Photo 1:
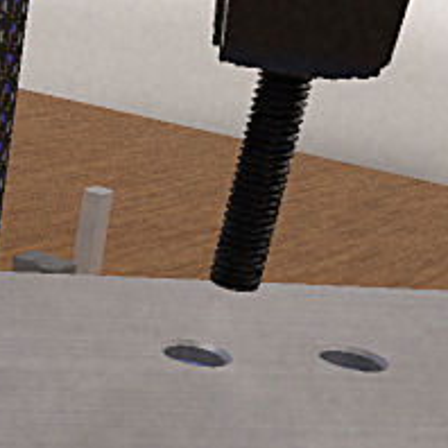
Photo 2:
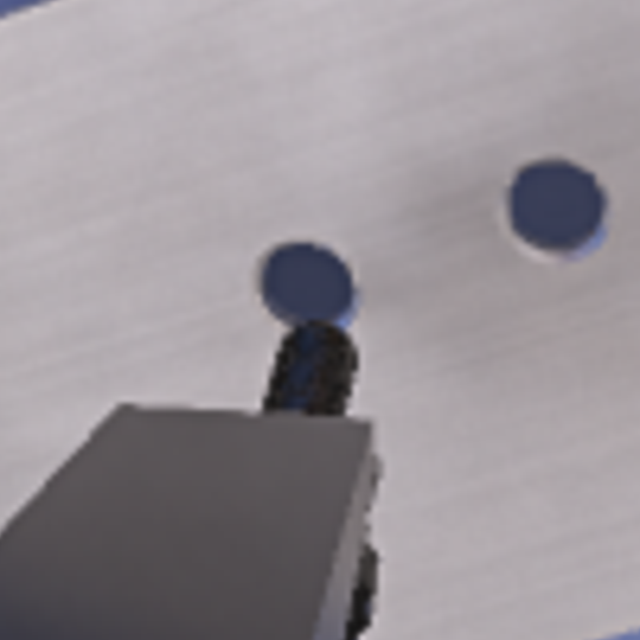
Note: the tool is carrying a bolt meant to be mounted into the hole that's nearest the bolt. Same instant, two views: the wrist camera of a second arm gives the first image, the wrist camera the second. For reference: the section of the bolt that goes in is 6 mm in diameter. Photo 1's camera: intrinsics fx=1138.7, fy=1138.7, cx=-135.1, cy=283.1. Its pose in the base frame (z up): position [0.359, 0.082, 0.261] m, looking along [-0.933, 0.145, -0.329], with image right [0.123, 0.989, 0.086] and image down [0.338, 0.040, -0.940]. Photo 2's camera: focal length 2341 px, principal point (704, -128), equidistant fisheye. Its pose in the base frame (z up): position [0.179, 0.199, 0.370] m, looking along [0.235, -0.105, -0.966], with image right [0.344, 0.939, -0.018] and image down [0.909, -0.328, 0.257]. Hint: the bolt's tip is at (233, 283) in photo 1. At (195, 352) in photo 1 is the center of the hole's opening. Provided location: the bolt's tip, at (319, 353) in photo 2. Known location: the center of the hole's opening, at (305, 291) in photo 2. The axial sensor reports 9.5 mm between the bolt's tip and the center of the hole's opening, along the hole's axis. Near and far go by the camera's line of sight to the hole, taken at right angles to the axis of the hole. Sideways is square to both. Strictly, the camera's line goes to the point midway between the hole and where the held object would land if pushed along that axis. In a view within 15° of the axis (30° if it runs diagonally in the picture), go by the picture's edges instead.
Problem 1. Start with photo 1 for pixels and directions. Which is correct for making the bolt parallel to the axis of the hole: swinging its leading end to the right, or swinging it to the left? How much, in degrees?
2.3° right
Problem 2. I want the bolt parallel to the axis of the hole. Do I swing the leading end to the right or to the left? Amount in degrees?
2.3° right
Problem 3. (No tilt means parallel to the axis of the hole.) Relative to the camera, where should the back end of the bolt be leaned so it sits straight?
Away from the camera
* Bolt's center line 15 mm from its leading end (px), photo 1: (264, 160)
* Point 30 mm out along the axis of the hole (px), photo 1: (243, 106)
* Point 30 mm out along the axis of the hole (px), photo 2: (224, 486)
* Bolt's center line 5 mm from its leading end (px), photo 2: (309, 388)
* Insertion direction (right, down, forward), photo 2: [0.02, -0.26, 0.97]
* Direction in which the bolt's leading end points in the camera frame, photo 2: [-0.02, -0.31, 0.95]
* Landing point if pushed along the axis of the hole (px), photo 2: (340, 297)
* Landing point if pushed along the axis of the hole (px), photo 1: (218, 357)
